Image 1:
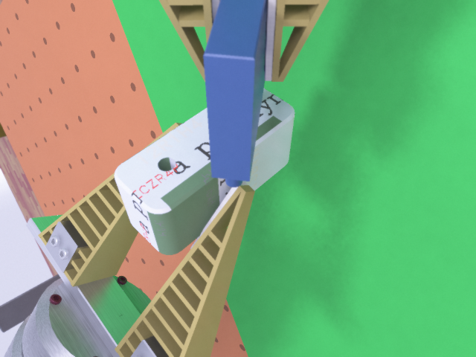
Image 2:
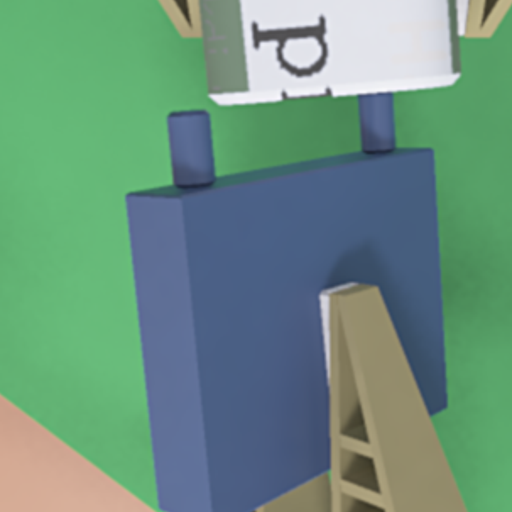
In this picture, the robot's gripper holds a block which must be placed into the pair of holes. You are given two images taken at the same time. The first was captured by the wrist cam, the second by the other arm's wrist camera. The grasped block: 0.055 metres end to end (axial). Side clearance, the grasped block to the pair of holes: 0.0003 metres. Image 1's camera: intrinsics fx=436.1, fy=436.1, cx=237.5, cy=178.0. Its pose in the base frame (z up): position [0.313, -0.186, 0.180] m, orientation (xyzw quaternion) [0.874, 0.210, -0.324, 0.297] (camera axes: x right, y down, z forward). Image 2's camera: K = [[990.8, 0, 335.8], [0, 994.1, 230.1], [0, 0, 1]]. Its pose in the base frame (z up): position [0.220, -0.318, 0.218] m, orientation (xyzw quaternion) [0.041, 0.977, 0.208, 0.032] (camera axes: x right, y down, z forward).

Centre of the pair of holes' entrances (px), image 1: (208, 135)
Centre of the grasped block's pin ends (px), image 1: (241, 138)
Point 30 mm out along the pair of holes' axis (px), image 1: (202, 68)
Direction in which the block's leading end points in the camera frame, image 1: [-0.01, 0.61, 0.79]
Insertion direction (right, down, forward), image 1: [0.01, 0.62, 0.78]
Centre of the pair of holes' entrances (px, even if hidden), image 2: (361, 84)
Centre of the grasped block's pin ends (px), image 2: (290, 99)
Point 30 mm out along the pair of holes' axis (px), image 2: (378, 294)
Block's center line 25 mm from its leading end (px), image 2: (303, 266)
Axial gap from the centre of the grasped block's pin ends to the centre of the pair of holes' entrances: 1.4 mm
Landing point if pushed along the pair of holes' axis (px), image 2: (289, 89)
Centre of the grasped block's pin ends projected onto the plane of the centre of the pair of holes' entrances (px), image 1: (241, 141)
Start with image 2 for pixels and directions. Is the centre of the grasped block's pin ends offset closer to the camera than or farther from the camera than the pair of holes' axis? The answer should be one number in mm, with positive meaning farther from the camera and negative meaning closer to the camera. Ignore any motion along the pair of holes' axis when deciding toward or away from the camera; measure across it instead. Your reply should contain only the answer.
7.3
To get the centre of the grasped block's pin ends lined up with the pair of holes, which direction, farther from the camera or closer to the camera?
Closer
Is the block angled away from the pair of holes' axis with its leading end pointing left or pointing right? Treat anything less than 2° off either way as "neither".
neither
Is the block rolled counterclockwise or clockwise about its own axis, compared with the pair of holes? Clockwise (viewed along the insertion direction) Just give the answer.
Counterclockwise
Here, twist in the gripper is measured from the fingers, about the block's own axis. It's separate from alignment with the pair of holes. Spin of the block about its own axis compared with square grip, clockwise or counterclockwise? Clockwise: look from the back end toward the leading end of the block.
Clockwise
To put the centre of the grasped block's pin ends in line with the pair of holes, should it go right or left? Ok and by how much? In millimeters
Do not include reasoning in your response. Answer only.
10.2 mm right
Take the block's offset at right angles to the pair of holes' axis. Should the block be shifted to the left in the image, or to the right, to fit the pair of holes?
It should be shifted to the right.
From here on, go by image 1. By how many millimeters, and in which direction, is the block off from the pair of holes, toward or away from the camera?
3.7 mm toward the camera
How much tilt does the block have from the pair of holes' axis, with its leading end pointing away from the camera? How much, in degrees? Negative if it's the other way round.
1
